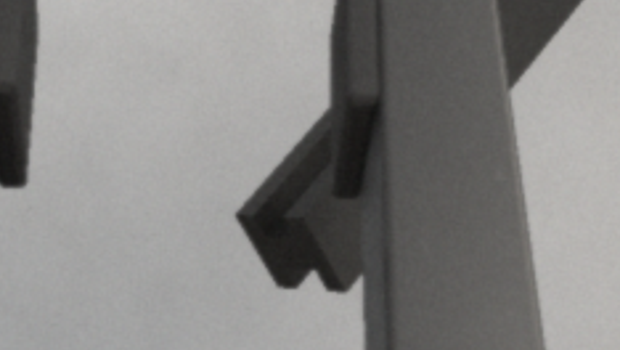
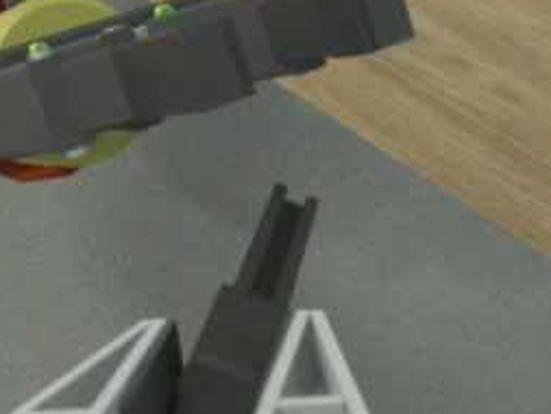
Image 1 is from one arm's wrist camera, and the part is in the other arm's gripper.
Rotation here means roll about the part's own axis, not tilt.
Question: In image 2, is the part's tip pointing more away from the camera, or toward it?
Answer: away
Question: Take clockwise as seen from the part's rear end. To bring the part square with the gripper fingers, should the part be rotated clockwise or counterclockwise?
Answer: counterclockwise
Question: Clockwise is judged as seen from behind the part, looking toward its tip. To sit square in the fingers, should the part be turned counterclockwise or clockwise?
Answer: counterclockwise
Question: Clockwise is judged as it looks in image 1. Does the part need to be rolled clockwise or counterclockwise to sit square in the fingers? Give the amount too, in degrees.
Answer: clockwise, 29°
